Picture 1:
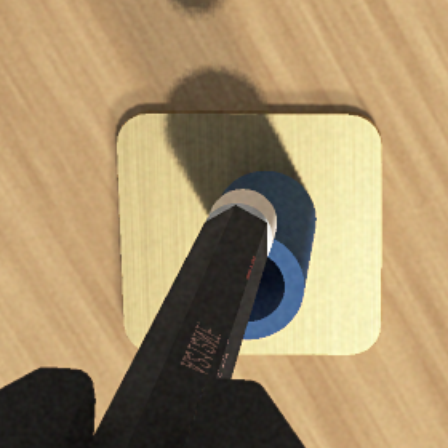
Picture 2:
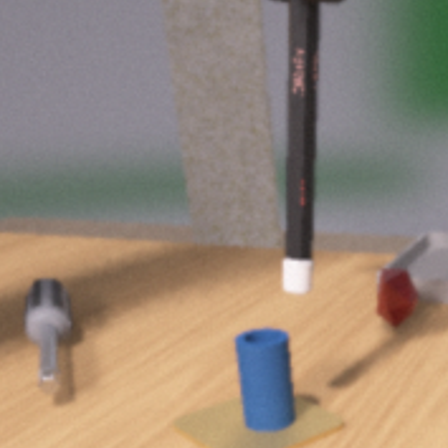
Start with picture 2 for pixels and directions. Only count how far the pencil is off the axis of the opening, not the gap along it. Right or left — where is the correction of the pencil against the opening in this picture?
Left
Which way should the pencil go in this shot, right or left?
It should go left.
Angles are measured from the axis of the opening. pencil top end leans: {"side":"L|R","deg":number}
{"side":"R","deg":6}
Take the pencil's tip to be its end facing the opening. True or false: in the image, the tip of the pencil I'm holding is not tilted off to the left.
False
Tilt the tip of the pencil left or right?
Right
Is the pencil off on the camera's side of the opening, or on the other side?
the other side
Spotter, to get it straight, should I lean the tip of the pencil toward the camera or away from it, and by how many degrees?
Away from the camera, 3°
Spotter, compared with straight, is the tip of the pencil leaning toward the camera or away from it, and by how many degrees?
Toward the camera, 3°
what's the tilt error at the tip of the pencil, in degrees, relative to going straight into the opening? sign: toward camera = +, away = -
+3°
